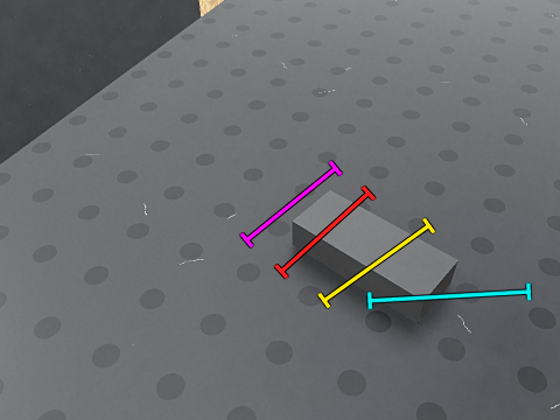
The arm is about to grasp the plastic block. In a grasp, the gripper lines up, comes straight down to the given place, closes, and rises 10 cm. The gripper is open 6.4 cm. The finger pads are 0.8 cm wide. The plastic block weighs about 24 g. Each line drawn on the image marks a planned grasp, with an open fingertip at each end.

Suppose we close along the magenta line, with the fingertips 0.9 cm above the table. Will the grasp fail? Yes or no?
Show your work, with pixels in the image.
Open fingertips: (246, 240) and (335, 168)
Way in: clear.
Between the pads: nothing. They close 0.8 cm to the side of it.
Answer: Yes
